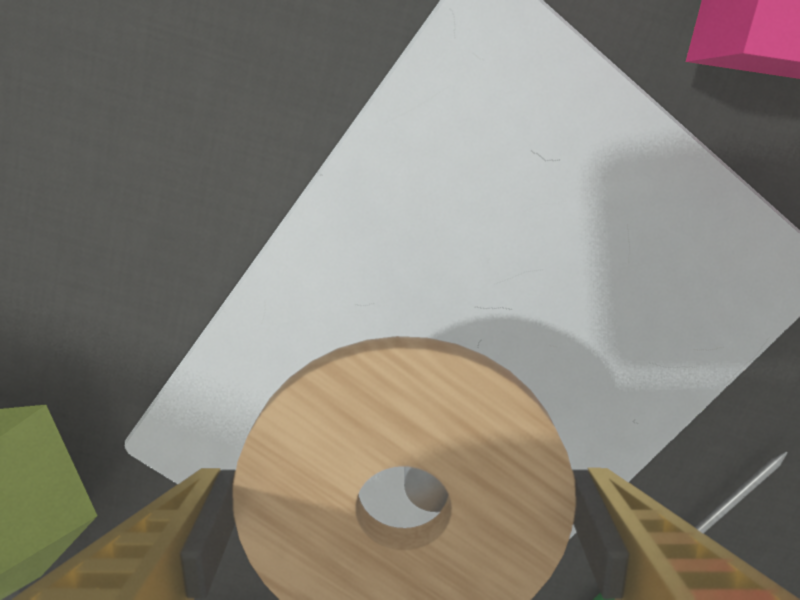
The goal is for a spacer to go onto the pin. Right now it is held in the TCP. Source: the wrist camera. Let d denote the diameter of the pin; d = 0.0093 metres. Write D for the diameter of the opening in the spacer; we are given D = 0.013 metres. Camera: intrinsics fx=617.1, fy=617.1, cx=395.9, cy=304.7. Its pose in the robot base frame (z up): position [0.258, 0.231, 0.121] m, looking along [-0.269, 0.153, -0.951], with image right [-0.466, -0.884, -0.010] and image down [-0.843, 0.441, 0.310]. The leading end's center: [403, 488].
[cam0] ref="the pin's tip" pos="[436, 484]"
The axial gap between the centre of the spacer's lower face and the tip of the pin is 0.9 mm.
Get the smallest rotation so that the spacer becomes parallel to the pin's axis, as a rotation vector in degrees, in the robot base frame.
[-1, -2, 0]

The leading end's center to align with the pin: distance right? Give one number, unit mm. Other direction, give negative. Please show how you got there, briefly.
Leading end at [403, 488], pin at [436, 484]
Gap along the axis ≈ 0.9 mm
Pushed straight on, it lands at [403, 484]
Its miss has a component of 33.1 px left
Scale that way ≈ 6.99 px/mm
Offset = 33.1 / 6.99 = 4.7 mm
=> 4.7

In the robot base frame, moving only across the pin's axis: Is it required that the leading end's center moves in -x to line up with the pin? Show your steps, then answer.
Move right ≈ 4.7 mm, along [-0.42, -0.91, 0.00]
Move away from the camera ≈ 0.2 mm, along [-0.91, 0.42, 0.00]
x: 4.7 × -0.42 + 0.2 × -0.91 = -2.2 mm
=> Yes

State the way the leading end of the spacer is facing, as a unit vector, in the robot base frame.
[-0.03, 0.01, -1.00]

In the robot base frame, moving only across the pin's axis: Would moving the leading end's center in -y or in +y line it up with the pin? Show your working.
Move right ≈ 4.7 mm, along [-0.42, -0.91, 0.00]
Move away from the camera ≈ 0.2 mm, along [-0.91, 0.42, 0.00]
y: 4.7 × -0.91 + 0.2 × 0.42 = -4.2 mm
=> -y

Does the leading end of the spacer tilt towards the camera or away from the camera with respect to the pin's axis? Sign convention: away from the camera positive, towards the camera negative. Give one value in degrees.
2

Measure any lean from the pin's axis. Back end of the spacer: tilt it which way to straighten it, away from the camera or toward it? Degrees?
Away from the camera, 2°
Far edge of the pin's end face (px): [437, 512]
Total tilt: 2°
